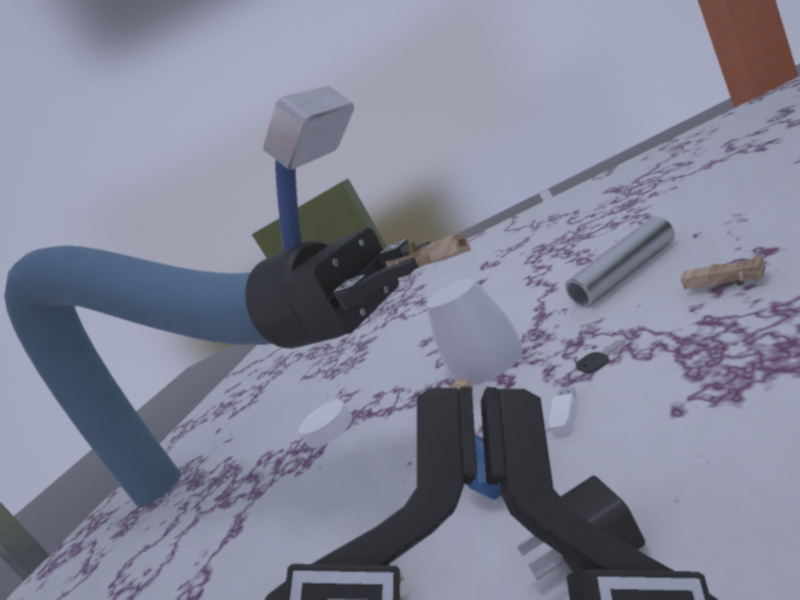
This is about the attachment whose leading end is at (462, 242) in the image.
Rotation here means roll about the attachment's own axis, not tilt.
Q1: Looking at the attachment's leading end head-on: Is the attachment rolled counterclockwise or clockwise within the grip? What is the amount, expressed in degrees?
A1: clockwise, 21°
